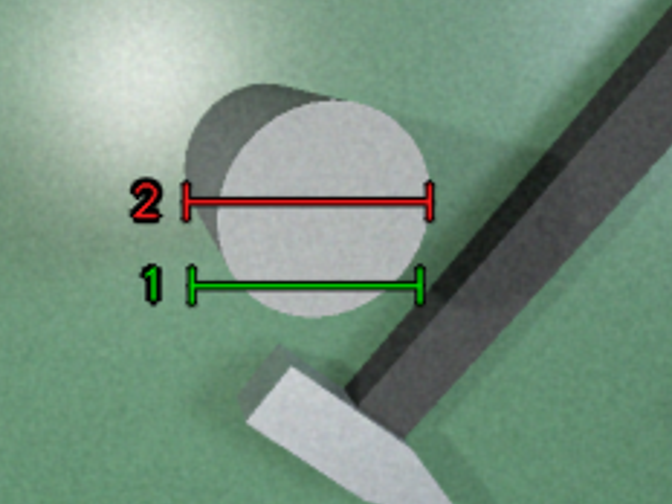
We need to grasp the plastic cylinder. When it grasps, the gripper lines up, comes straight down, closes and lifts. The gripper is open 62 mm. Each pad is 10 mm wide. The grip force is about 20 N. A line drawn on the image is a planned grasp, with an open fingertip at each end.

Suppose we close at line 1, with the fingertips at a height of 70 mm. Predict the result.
It slips out as the fingers close.
